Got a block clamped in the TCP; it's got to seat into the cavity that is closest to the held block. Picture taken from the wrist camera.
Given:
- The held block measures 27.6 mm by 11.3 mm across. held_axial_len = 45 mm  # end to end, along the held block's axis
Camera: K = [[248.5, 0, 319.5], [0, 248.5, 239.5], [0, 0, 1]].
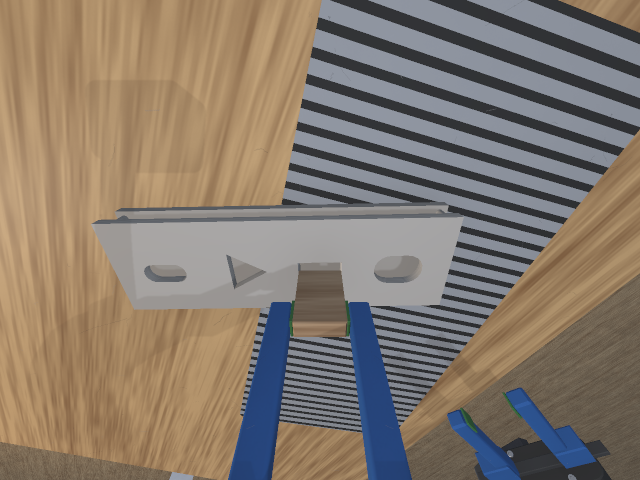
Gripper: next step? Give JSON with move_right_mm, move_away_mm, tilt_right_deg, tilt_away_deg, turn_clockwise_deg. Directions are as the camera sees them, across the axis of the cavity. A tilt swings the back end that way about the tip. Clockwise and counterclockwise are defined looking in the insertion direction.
{"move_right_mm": 0.0, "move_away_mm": 2.4, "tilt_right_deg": 0, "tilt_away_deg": 0, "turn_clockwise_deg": -1}

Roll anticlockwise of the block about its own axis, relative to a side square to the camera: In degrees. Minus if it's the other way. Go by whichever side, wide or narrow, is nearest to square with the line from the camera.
0
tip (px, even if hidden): (320, 276)
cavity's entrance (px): (320, 271)
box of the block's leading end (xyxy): [300, 270, 339, 282]
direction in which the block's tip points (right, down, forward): [0.00, -0.48, 0.88]
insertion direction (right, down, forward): [0.00, -0.48, 0.88]
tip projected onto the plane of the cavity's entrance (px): (320, 268)
